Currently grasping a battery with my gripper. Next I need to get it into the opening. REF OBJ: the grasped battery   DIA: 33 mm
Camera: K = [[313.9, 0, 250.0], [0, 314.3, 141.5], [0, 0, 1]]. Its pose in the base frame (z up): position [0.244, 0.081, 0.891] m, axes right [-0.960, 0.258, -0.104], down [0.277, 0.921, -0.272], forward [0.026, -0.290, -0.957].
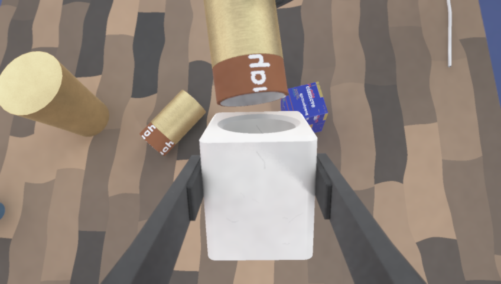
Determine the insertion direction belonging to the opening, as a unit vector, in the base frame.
[0.25, 0.80, -0.54]
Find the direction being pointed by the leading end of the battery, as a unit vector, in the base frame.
[0.15, 0.96, -0.24]
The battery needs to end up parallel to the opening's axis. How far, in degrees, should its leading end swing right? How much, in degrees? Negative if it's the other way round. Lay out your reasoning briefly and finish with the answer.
Leading end at (252, 100)
30 mm back along its center line: (244, 36)
If it were straight, that would be at (250, 30)
The difference has a component of 7.5 px left
At about 2.23 px/mm, that's 7.5 / 2.23 = 3.4 mm
Its rear end leans asin(3.4 / 30) = 7° that way, so its leading end points right
Final answer: -7
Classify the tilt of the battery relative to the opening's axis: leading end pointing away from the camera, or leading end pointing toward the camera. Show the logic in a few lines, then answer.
If it were straight, the battery would be seen about 81° from end-on
It's seen about 100° from end-on
Its rear end leans 100 - 81 = 19° away from the camera, so its leading end points toward the camera
Final answer: Toward
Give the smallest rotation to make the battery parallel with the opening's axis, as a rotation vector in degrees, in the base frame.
[-19, 1, -7]
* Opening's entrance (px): (258, 122)
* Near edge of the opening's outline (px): (259, 132)
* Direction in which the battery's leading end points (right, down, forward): [0.13, 0.99, -0.04]
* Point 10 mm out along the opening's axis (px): (258, 100)
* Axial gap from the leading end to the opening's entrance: 9.5 mm
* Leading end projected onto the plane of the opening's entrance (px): (252, 120)
